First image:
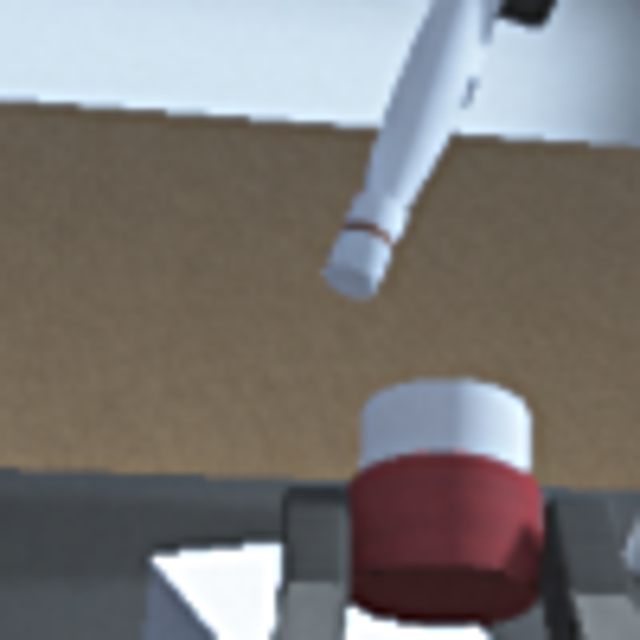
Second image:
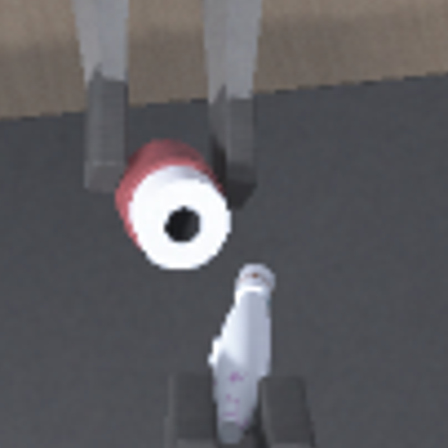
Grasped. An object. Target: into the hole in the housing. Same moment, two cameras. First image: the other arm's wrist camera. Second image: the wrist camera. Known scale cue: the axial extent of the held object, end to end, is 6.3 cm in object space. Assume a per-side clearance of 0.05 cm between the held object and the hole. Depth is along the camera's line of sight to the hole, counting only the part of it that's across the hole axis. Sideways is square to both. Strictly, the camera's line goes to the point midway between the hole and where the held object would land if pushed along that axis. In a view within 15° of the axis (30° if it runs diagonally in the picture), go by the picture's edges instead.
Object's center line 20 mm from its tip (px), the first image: [400, 161]
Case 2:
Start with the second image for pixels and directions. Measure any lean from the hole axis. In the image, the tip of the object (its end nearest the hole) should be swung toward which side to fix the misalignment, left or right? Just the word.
left
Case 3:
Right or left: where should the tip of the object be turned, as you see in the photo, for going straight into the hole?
left
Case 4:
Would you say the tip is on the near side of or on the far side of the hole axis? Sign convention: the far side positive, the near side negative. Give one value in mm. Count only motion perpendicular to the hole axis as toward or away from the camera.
10.0
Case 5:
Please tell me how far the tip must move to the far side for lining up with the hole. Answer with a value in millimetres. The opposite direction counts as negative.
-10.0
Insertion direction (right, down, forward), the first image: [-0.05, 0.94, -0.33]
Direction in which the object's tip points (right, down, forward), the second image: [0.18, -0.50, 0.85]
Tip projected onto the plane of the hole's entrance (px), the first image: [344, 421]
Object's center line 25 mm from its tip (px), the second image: [247, 331]
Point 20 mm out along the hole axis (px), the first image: [446, 274]
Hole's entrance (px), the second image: [183, 225]
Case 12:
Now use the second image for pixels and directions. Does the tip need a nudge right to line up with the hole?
No
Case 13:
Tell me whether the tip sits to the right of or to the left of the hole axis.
Right
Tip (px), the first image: [349, 281]
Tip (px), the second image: [256, 279]
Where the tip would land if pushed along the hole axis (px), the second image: [233, 243]
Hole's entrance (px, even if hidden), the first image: [443, 416]
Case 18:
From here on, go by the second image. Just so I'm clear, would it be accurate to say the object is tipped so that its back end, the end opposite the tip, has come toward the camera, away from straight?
Yes
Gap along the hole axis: 19.9 mm
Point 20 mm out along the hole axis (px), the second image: [203, 261]
